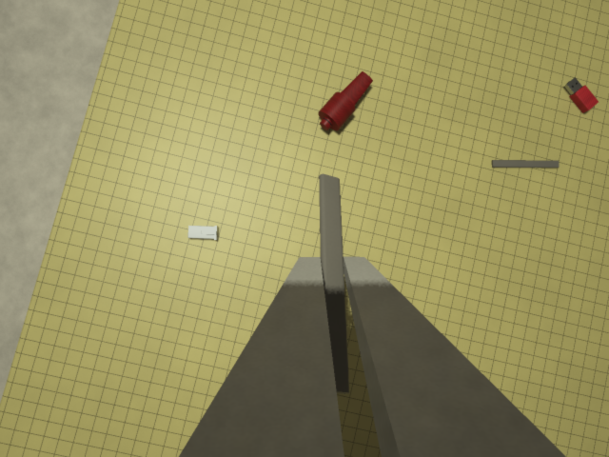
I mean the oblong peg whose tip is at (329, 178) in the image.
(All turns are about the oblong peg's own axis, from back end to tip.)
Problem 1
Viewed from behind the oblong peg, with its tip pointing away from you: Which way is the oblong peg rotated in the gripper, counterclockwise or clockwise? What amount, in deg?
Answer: Clockwise, 24 degrees
